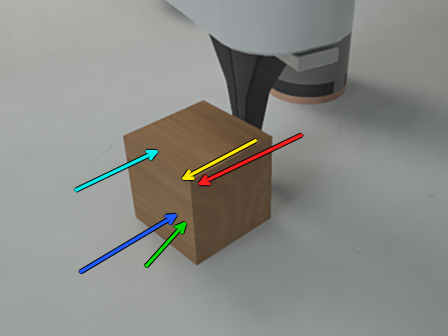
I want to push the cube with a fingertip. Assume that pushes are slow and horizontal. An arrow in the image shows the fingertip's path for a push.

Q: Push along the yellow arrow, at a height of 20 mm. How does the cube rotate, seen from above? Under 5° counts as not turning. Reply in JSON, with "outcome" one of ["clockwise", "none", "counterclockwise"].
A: {"outcome": "counterclockwise"}
